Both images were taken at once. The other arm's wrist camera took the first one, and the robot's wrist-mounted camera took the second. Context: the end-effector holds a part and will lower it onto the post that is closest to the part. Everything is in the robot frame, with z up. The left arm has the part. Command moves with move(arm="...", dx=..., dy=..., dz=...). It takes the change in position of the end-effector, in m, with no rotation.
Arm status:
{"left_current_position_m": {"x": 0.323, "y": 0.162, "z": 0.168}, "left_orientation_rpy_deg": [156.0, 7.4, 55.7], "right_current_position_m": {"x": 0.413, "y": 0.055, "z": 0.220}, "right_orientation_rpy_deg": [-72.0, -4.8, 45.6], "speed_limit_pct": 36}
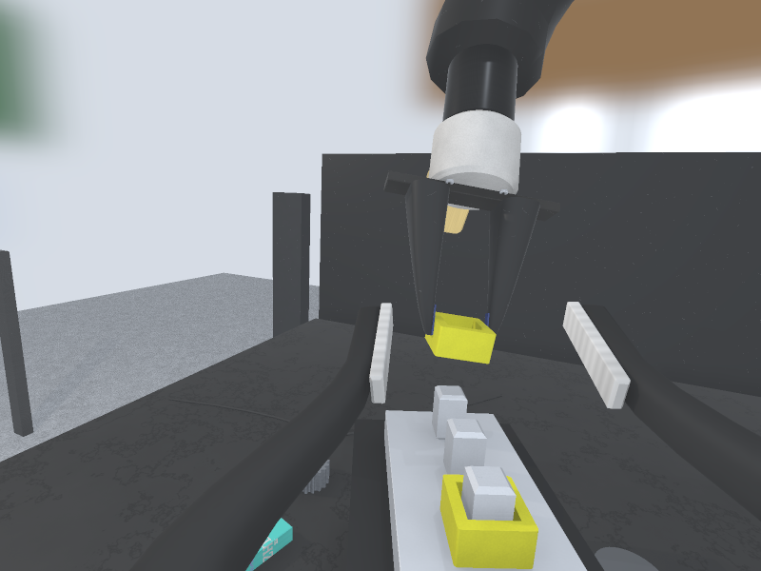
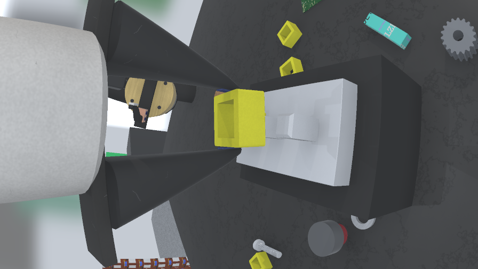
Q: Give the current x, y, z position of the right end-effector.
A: {"x": 0.413, "y": 0.055, "z": 0.220}
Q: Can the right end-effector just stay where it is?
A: move(arm="right", dx=0.000, dy=0.000, dz=0.000)
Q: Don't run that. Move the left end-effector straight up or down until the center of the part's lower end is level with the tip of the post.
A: move(arm="left", dx=0.000, dy=0.000, dz=-0.025)
